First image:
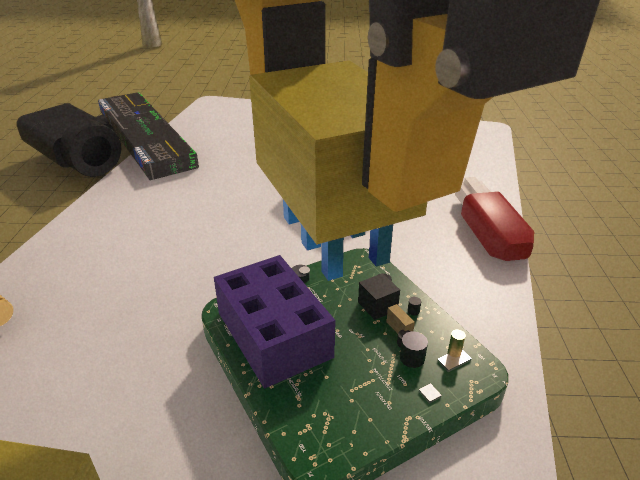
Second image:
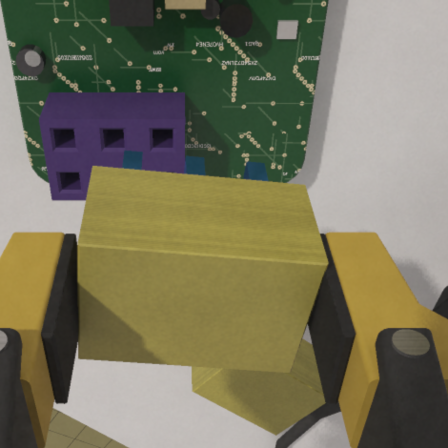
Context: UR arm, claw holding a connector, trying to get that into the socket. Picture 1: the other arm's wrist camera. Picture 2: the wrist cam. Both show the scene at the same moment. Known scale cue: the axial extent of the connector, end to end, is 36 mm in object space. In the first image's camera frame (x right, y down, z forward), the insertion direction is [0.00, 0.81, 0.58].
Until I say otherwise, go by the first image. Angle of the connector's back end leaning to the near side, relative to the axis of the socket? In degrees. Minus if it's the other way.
0.6
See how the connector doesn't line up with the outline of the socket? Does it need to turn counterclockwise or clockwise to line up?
counterclockwise
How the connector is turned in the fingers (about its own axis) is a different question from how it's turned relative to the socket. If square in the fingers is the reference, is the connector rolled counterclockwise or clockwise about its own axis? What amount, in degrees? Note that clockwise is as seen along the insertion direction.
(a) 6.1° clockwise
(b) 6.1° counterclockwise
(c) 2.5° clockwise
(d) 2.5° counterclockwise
a
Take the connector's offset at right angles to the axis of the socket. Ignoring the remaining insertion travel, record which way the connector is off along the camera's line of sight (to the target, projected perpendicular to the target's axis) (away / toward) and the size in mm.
Toward, 11.8 mm
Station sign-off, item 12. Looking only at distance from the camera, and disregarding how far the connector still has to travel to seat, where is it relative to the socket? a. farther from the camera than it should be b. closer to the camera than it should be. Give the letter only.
b
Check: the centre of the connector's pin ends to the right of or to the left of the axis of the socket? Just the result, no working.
Right
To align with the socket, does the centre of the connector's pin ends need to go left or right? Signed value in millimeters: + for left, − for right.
17.0
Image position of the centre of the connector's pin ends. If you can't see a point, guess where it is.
(333, 238)
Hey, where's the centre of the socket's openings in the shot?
(271, 297)
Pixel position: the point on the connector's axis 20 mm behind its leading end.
(334, 165)
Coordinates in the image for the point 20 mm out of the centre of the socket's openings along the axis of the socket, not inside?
(267, 242)
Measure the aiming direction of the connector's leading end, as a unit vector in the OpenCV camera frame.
[0.01, 0.81, 0.59]
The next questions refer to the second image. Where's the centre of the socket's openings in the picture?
(115, 161)
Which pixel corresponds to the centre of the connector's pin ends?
(190, 190)
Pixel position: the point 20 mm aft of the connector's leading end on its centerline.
(192, 251)
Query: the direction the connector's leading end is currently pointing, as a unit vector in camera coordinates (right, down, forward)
[-0.01, -0.66, 0.75]
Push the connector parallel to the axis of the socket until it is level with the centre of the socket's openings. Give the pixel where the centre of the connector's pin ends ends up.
(188, 125)
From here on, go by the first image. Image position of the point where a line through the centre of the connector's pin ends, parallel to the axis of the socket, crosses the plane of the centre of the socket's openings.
(331, 324)
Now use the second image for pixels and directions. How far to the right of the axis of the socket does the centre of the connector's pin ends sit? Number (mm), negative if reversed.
17.2
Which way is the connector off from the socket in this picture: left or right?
right
